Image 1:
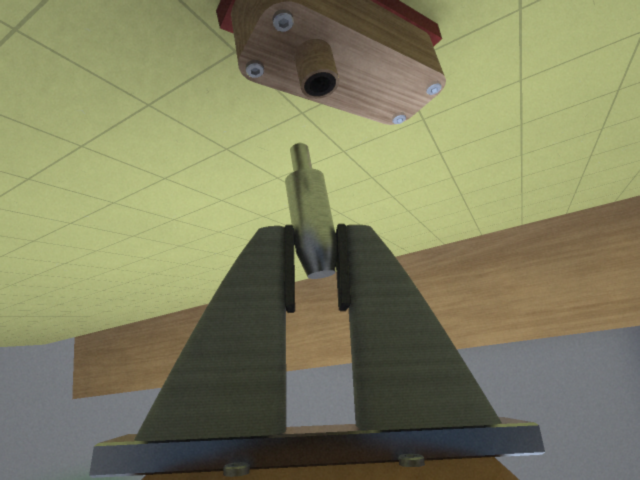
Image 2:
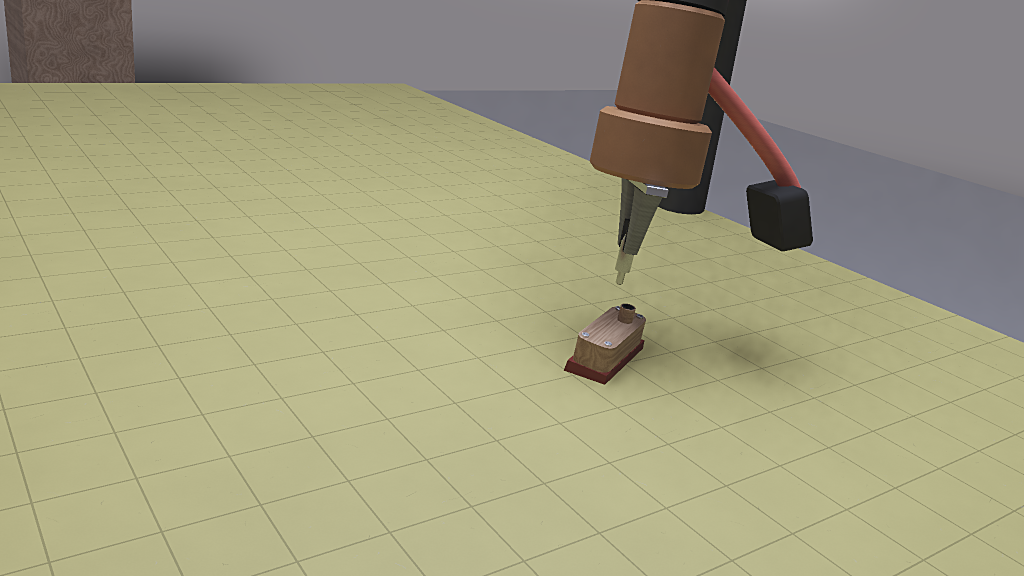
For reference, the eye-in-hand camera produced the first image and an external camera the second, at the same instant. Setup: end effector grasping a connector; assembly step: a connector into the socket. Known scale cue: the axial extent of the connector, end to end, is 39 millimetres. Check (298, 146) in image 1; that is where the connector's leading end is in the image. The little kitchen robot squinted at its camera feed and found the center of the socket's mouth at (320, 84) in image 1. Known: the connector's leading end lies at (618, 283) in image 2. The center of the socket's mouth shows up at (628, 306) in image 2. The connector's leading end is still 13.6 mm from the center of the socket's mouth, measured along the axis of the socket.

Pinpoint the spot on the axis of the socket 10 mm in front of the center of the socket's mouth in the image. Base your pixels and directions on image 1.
(326, 113)
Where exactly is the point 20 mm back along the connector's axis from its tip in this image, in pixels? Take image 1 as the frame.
(309, 207)
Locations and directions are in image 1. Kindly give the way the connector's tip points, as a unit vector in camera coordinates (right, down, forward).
[-0.17, -0.93, 0.34]
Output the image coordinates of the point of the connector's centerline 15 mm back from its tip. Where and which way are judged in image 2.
(623, 264)
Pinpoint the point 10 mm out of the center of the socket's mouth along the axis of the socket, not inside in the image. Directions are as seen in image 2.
(631, 294)
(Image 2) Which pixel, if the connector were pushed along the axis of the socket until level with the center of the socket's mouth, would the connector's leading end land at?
(614, 300)
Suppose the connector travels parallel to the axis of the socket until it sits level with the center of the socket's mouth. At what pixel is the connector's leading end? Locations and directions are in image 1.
(291, 109)
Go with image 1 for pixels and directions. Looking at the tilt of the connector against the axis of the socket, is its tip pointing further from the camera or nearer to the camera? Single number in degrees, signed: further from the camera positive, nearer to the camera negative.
1
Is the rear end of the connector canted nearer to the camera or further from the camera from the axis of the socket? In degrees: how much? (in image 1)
1° nearer
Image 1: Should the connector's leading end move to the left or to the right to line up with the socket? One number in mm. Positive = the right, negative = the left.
9.8
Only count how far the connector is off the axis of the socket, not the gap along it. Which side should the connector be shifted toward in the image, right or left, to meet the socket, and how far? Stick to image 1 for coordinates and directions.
Right, 9.8 mm
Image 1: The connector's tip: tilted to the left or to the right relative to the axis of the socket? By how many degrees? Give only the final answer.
1° right
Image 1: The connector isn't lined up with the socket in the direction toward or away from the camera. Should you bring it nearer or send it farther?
Nearer
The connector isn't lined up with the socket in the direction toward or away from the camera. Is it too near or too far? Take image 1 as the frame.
Too far
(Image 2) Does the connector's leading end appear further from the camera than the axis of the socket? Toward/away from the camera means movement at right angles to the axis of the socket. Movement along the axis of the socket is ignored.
yes
